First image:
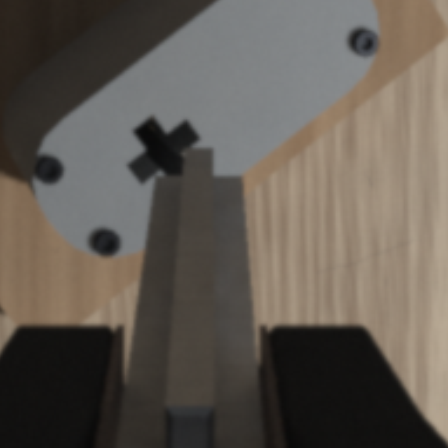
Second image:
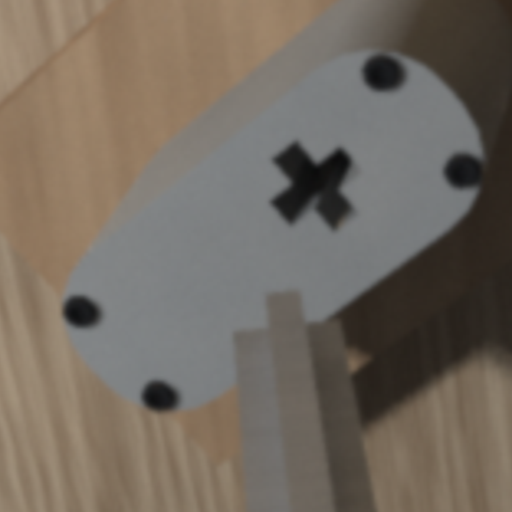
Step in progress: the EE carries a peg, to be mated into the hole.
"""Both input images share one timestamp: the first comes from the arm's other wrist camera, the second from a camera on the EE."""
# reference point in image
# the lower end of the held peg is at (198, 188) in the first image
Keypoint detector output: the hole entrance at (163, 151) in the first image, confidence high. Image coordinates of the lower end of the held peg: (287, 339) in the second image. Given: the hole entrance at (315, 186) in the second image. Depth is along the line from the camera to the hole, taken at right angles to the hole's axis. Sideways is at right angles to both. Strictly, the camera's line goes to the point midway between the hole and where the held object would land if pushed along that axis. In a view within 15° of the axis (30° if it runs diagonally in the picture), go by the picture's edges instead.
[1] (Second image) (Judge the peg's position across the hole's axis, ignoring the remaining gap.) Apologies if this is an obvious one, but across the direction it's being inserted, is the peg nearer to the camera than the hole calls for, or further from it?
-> further
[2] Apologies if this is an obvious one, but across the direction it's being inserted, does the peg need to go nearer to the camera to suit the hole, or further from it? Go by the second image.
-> nearer
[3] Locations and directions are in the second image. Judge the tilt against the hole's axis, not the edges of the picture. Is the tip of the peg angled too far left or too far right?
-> Too far left
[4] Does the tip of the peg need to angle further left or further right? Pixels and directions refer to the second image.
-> Further right
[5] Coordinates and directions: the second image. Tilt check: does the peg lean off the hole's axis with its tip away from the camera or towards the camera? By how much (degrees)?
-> Away, 8.4 deg
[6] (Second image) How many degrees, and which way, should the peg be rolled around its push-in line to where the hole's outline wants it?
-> 35.6° counterclockwise.
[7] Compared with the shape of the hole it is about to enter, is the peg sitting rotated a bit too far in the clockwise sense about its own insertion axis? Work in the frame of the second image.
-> Yes
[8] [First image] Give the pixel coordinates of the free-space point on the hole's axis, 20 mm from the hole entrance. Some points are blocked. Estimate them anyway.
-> (192, 180)
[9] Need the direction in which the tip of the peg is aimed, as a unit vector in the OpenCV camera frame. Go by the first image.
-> [0.01, -0.25, 0.97]
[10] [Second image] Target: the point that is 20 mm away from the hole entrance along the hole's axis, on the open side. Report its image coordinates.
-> (285, 247)
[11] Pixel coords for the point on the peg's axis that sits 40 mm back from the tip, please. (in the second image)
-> (309, 500)
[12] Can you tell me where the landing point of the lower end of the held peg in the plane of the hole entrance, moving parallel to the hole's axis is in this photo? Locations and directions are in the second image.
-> (345, 211)
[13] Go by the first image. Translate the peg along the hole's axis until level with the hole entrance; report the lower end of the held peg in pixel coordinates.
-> (142, 132)
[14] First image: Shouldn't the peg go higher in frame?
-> No
